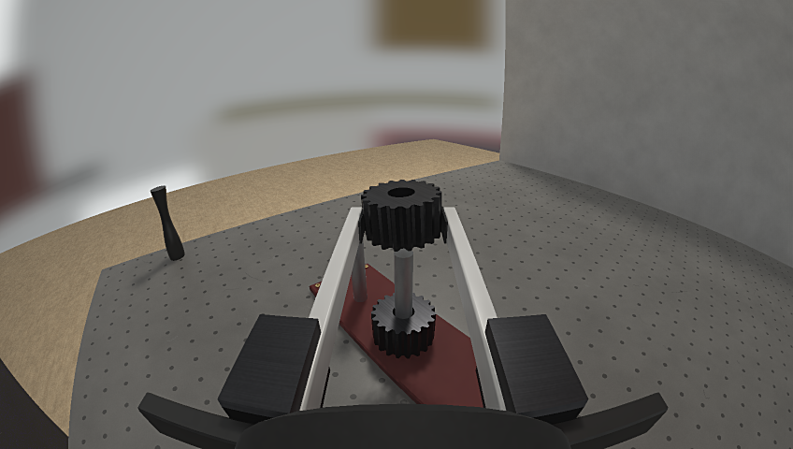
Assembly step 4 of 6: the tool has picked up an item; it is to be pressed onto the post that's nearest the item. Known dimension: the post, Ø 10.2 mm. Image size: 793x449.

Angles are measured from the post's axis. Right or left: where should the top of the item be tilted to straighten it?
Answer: right

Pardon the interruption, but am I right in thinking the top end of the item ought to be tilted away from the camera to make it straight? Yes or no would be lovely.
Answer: Yes

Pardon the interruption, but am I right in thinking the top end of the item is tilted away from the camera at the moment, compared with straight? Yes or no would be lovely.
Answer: No
